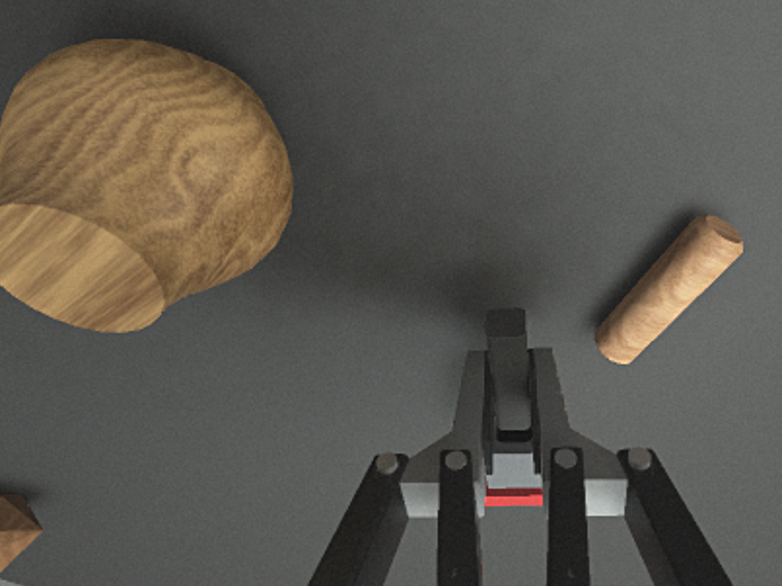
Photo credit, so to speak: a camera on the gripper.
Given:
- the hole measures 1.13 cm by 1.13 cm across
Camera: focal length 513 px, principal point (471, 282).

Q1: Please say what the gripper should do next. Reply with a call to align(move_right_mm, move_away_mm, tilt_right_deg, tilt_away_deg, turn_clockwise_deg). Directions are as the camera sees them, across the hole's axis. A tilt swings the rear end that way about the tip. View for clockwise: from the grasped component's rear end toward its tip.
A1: align(-0.3, 0.0, 0, 0, 0)
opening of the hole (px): (513, 426)
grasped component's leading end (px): (513, 415)
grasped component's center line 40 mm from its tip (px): (506, 326)
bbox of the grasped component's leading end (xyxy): [497, 401, 531, 431]
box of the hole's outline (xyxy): [495, 409, 533, 443]
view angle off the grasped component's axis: 32°
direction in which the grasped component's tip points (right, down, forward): [0.10, 0.73, 0.68]
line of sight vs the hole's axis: 31°
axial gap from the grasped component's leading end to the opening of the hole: 5.7 mm
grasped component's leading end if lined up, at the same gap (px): (512, 415)
